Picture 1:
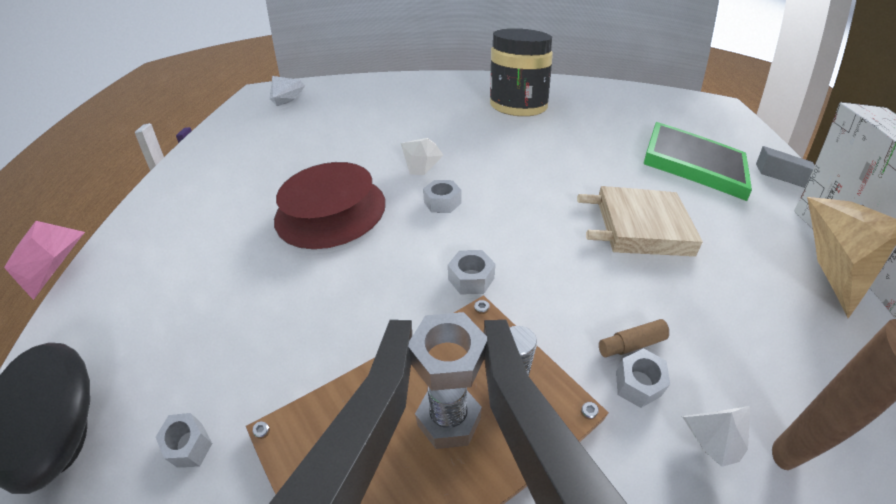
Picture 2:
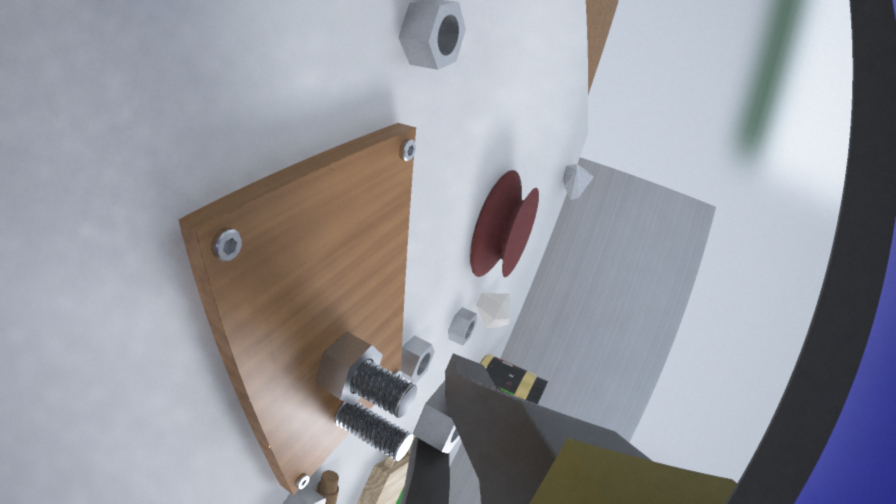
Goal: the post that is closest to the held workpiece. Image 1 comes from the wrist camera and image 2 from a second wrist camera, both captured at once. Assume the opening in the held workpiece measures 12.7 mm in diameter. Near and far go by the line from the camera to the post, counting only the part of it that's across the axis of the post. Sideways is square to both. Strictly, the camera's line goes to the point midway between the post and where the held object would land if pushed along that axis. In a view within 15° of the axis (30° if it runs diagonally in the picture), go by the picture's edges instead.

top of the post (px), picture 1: (447, 386)
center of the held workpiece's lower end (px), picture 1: (447, 360)
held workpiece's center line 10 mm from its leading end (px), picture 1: (447, 342)
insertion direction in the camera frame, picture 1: [0.03, 0.74, 0.68]
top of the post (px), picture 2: (407, 401)
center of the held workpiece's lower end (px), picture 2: (432, 409)
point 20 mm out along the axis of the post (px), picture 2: (467, 432)
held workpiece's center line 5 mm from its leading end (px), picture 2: (446, 416)
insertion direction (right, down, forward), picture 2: [-0.87, -0.35, 0.34]
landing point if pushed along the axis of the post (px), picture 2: (414, 399)
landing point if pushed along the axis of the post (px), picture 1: (448, 372)
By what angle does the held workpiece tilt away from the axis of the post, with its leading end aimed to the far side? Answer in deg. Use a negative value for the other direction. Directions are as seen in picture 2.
1
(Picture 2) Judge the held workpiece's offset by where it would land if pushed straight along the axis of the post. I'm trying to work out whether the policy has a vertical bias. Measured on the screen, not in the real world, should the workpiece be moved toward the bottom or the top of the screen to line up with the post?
Bottom
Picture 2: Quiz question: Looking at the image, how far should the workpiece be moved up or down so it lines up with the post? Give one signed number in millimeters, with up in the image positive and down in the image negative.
-2 mm
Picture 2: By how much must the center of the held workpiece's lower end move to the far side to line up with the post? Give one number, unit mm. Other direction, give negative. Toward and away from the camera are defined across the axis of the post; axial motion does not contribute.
-5
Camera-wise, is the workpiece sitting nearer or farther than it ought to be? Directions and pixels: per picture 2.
farther
